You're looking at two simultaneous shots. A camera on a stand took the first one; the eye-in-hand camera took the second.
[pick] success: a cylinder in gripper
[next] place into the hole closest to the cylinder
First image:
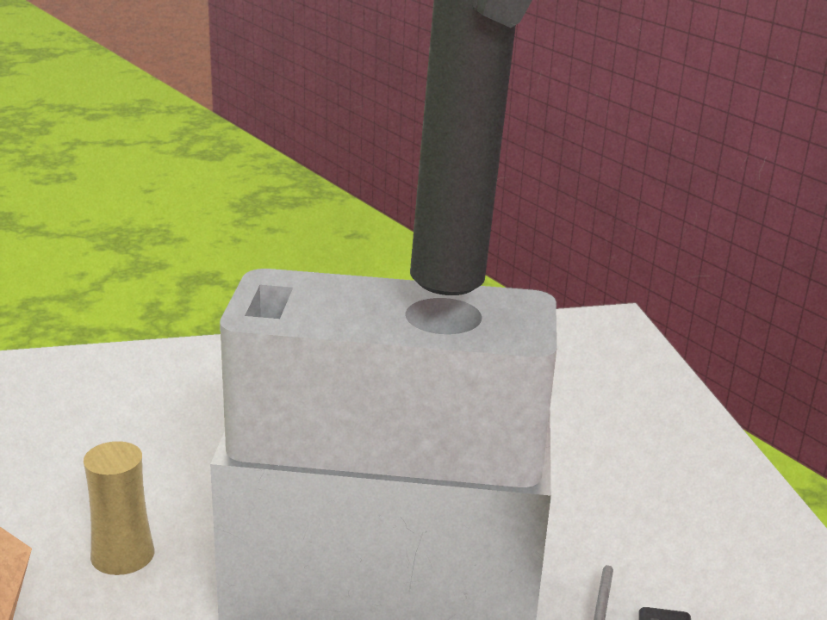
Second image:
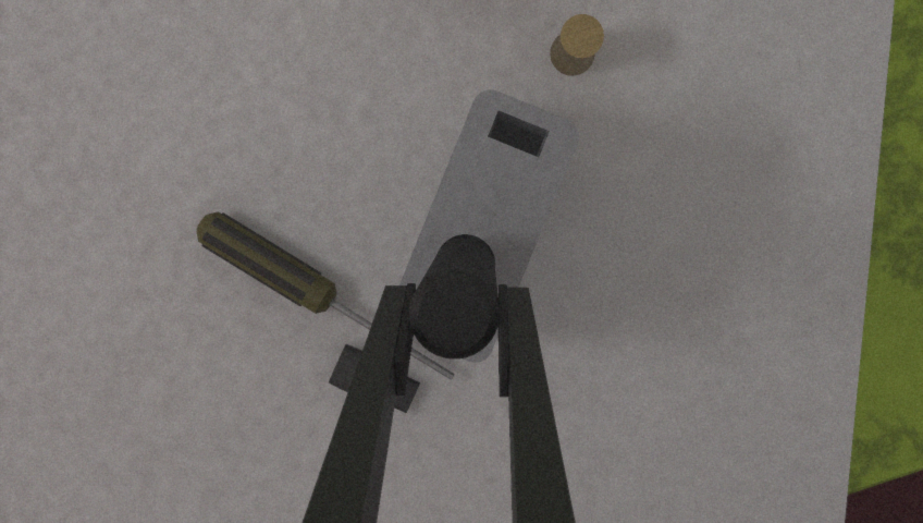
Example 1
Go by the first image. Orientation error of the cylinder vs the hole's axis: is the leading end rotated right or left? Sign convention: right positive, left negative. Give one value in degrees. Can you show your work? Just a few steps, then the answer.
Leading end at (446, 282)
50 mm back along its center line: (467, 82)
If it were straight, that would be at (458, 82)
The difference has a component of 8.8 px right
At about 4.46 px/mm, that's 8.8 / 4.46 = 2.0 mm
Its tail end leans asin(2.0 / 50) = 2° that way, so its leading end points left
Answer: -2
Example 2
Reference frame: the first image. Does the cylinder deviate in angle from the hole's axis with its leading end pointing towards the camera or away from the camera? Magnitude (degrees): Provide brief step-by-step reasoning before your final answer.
If it were straight, the cylinder would be seen about 63° from end-on
It's seen about 64° from end-on
Its tail end leans 64 - 63 = 1° away from the camera, so its leading end points towards the camera
Answer: Towards, 1°
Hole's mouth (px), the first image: (443, 315)
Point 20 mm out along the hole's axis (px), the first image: (448, 242)
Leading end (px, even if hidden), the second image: (464, 267)
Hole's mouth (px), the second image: (465, 264)
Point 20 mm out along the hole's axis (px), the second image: (463, 269)
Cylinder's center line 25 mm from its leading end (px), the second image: (462, 277)
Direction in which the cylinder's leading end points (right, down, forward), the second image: [0.03, -0.11, 0.99]
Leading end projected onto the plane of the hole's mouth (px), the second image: (465, 265)
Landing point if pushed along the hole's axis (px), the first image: (444, 315)
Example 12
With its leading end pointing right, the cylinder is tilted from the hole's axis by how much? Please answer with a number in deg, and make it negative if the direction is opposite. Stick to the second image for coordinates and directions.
0
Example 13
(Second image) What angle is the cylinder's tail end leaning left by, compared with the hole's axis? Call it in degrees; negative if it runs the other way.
0
